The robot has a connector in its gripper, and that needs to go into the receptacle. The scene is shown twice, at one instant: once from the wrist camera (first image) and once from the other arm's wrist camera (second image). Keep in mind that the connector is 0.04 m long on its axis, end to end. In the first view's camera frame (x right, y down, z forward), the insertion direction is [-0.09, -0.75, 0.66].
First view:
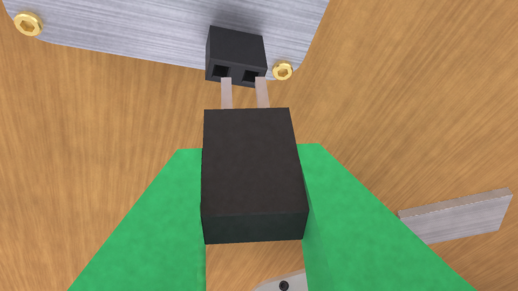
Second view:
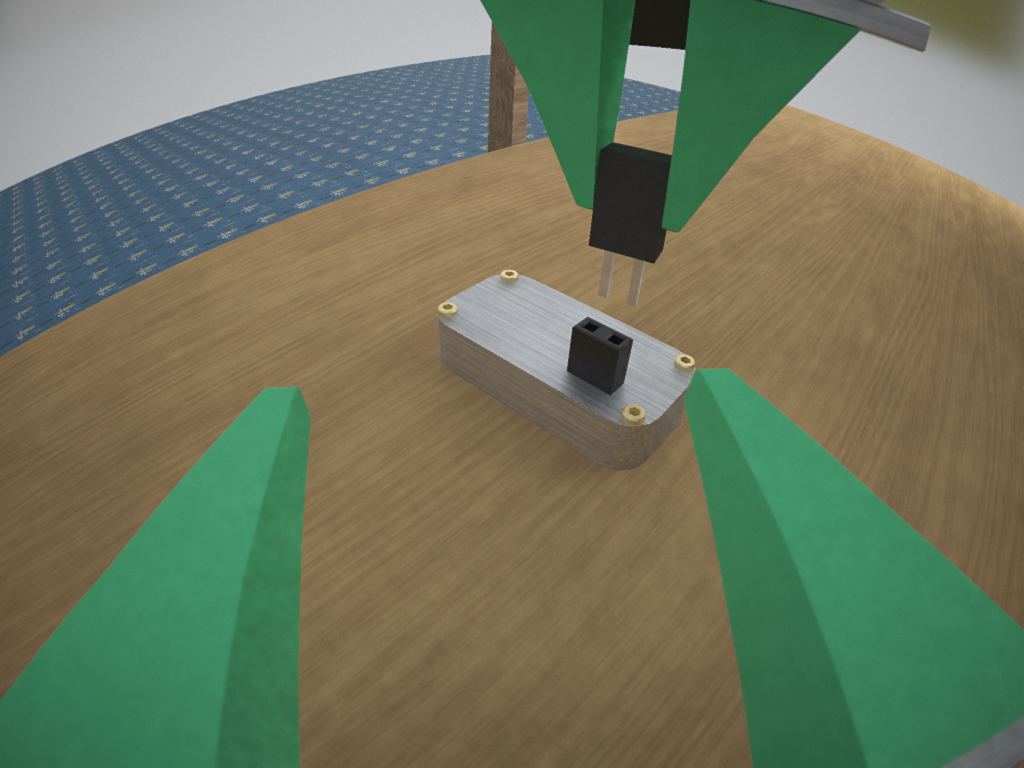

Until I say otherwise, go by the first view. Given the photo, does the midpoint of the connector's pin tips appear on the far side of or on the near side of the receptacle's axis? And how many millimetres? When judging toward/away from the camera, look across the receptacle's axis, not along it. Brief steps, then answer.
The first view: leading end at (243, 81), receptacle at (236, 75)
The second view: leading end at (617, 299), receptacle at (603, 332)
Let g be the gap along the axis, d the offset away from the first view's camera, and s the offset to the right in the first view
s ≈ 1.6 mm
In the first view it looks 1.5 mm out along the axis: 0.61 g + 0.79 d - 0.01 s = 1.5
In the second view it looks 9.2 mm out along the axis: 0.82 g - 0.56 d - 0.11 s = 9.2
Solving: g = 8.3 mm, d = -4.5 mm
Final answer: 4.5 mm to the near side
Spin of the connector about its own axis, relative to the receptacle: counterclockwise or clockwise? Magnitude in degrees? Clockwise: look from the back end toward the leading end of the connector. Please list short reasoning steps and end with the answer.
Across its leading end, its midline runs from (221, 81) to (265, 80)
Matched to the receptacle, that would run from (221, 77) to (264, 85)
So it's rolled about 14° counterclockwise
Final answer: 14 degrees counterclockwise
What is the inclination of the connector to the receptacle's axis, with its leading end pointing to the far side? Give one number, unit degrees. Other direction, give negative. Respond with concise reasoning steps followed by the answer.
If it were straight, the connector would be seen about 39° from end-on
It's seen about 37° from end-on
Its back end leans 39 - 37 = 2° to the near side, so its leading end points to the far side
Final answer: 2
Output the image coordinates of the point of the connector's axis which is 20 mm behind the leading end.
(248, 141)
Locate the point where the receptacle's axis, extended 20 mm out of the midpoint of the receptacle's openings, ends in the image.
(240, 130)
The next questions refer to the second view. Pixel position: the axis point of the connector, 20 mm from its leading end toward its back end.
(629, 229)
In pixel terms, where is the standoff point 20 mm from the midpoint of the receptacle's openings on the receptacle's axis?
(613, 266)
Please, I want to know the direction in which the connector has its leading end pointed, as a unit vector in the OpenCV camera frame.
[-0.05, 0.78, 0.62]
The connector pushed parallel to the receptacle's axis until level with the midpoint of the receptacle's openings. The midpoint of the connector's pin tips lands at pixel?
(613, 325)
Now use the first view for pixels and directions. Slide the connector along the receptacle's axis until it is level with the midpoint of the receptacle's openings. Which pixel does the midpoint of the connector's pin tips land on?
(241, 60)
